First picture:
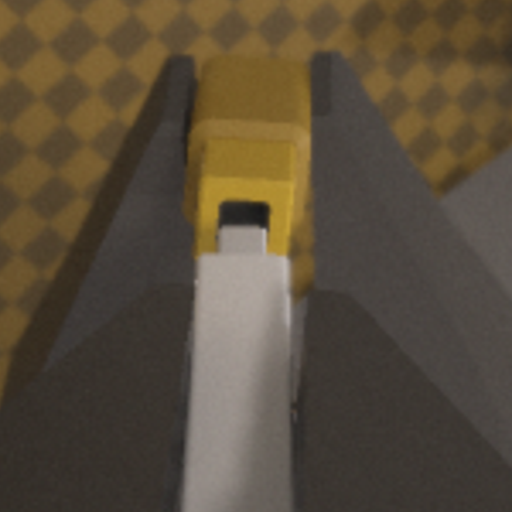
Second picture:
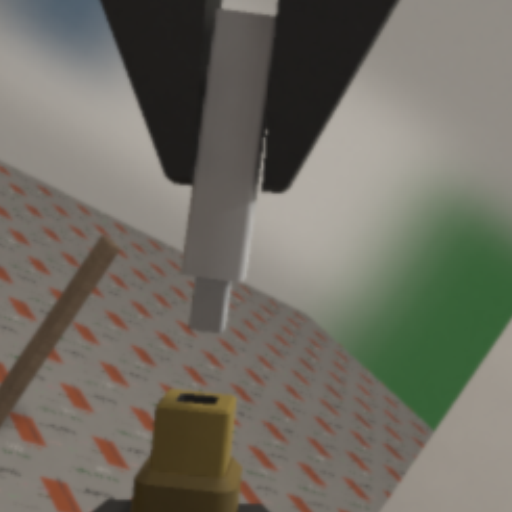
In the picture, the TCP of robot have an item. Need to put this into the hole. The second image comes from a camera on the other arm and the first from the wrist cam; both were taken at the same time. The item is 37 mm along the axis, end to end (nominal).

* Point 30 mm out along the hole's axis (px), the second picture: [225, 139]
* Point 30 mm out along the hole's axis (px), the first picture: [225, 450]
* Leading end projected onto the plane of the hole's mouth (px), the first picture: [245, 200]
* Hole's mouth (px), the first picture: [243, 223]
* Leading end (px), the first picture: [241, 247]
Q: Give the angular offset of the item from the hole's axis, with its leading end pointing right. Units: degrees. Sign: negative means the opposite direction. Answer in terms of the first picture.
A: -1.8
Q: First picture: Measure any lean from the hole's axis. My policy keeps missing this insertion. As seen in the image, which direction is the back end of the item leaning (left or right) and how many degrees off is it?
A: Right, 1.8 degrees
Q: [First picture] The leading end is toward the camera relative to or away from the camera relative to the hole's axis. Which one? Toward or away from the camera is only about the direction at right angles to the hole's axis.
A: Toward
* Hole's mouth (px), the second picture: [197, 398]
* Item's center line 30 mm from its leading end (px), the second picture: [240, 75]
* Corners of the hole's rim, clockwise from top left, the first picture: [221, 200], [269, 203], [265, 246], [216, 243]
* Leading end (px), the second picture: [206, 328]
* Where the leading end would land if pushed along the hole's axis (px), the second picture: [200, 394]
